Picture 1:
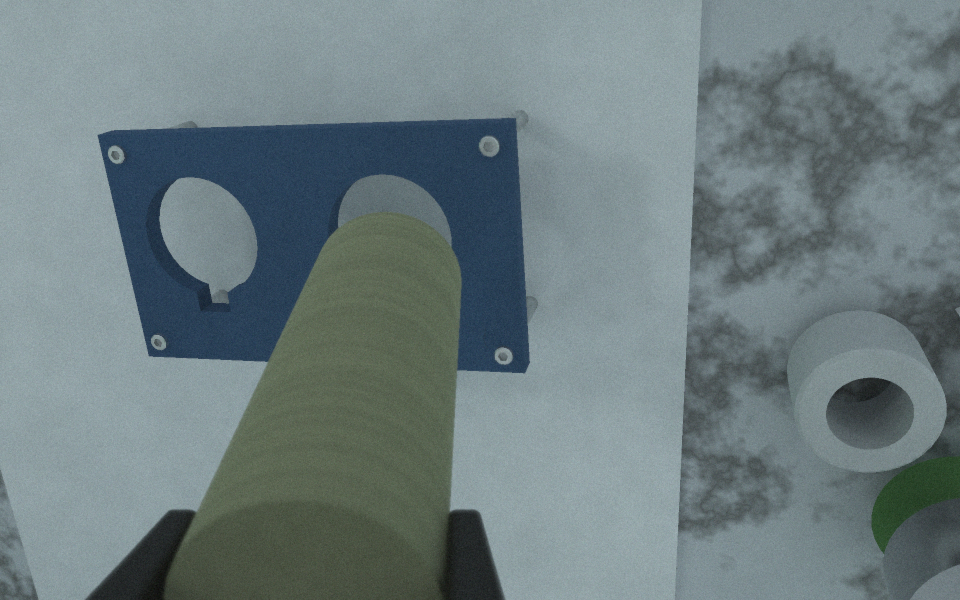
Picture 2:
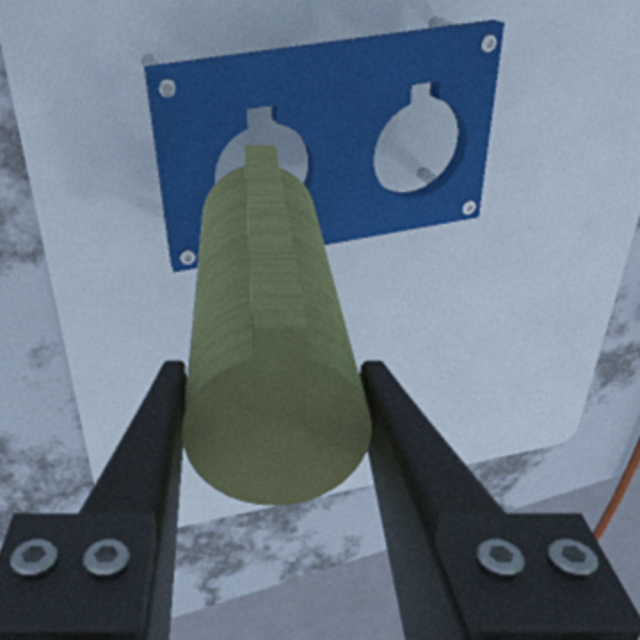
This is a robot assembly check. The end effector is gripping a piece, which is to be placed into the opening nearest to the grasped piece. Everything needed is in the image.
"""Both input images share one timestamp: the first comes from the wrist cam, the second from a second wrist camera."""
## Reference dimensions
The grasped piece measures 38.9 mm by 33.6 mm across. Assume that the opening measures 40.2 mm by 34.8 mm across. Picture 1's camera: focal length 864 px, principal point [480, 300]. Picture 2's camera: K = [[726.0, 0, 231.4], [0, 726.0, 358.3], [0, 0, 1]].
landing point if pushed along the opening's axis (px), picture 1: [430, 238]
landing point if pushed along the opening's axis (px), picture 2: [232, 181]
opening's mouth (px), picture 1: [389, 238]
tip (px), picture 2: [258, 219]

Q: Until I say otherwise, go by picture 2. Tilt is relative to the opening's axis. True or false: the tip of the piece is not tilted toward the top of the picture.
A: True

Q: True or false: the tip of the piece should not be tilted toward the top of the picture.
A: False

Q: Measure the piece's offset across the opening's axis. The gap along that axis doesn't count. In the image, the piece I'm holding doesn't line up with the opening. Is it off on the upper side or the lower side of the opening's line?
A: lower

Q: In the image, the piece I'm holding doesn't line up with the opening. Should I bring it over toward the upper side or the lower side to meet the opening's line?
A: upper

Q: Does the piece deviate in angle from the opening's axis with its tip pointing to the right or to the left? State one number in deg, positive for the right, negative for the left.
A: 14

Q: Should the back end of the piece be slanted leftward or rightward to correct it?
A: It should be slanted rightward.
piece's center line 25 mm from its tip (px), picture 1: [376, 329]
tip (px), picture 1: [388, 281]
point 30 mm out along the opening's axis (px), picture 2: [292, 209]
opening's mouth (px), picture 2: [265, 176]
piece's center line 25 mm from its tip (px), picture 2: [261, 254]

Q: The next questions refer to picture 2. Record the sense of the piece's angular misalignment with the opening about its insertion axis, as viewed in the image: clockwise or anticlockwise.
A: clockwise

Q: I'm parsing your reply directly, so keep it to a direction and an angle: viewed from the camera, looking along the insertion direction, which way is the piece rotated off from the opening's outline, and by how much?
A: clockwise 4°
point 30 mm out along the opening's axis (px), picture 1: [346, 277]

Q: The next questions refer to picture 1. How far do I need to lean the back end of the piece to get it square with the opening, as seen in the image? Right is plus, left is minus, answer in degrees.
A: -14°

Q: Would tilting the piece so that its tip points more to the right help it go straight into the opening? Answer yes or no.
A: yes
